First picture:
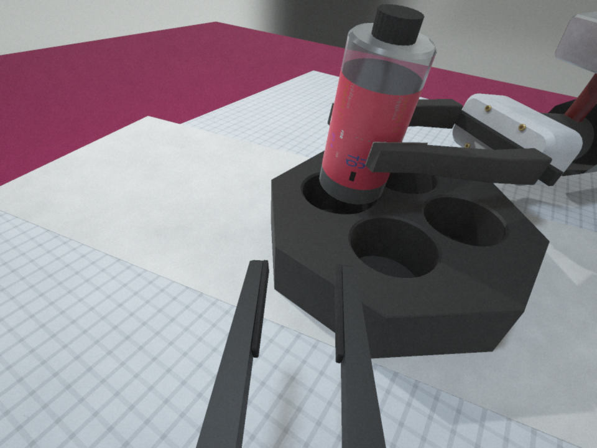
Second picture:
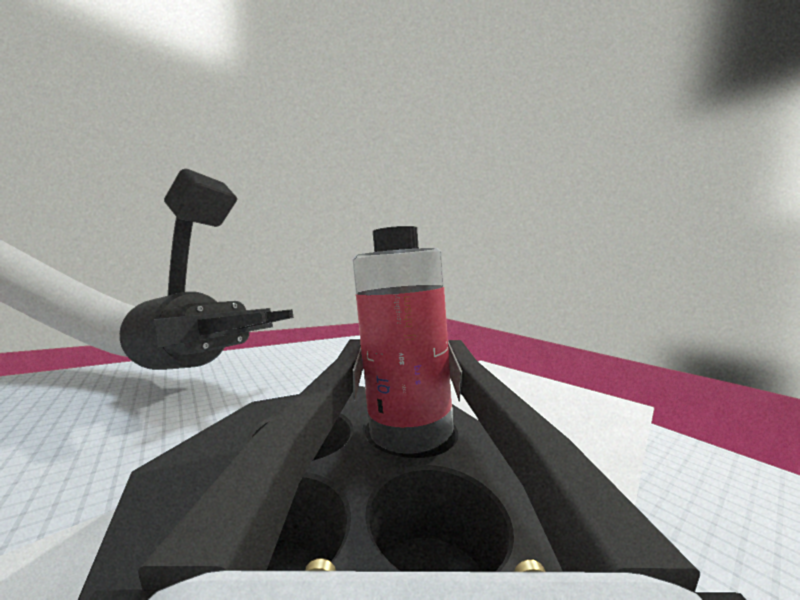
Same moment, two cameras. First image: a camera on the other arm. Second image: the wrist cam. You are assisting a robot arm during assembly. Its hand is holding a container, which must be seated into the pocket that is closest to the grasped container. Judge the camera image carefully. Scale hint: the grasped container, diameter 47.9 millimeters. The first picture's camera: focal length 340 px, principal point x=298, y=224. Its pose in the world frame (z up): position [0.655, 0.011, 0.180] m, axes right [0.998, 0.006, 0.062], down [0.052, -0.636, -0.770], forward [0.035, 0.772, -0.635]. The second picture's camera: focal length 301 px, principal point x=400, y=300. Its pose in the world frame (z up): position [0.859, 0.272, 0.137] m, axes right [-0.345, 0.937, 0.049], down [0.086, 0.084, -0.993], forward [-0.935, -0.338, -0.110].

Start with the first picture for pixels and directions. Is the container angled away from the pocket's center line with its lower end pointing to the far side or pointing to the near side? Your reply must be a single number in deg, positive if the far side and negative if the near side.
6
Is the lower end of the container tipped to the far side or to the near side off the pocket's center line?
far side
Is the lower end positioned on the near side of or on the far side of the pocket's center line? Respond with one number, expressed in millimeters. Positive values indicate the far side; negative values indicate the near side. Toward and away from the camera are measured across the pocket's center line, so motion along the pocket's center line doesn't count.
4.9
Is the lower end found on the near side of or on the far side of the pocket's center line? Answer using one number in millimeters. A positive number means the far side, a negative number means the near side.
4.9
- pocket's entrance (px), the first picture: x=339, y=190
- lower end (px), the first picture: x=350, y=184
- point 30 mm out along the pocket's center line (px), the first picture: x=345, y=154
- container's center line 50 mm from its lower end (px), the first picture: x=368, y=124
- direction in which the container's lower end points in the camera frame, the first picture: [-0.11, 0.68, 0.72]
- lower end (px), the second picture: x=411, y=429
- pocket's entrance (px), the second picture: x=410, y=428
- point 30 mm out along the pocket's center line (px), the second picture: x=413, y=380
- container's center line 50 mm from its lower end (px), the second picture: x=404, y=345
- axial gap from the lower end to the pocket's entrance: 4.2 mm
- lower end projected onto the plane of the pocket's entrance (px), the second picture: x=411, y=436
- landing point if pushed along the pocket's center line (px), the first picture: x=349, y=188
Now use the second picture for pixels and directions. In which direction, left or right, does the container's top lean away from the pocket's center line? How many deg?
left, 8°
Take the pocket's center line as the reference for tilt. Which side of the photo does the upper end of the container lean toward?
The left.
